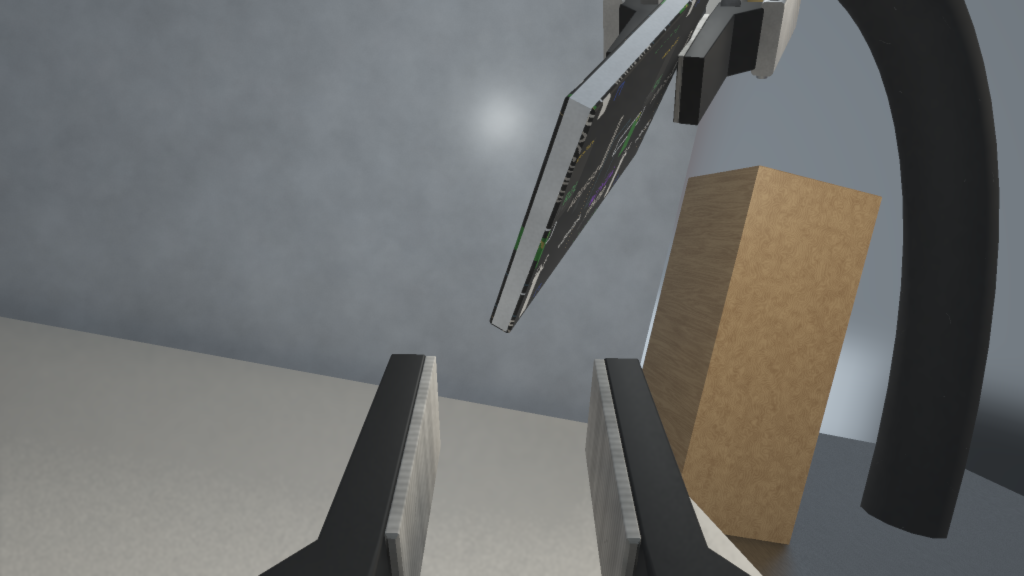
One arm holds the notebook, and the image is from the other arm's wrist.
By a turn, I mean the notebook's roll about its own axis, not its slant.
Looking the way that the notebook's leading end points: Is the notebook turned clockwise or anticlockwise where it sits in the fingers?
anticlockwise

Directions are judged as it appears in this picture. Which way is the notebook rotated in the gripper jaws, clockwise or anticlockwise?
clockwise

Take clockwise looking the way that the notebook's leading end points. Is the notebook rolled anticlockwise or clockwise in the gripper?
anticlockwise
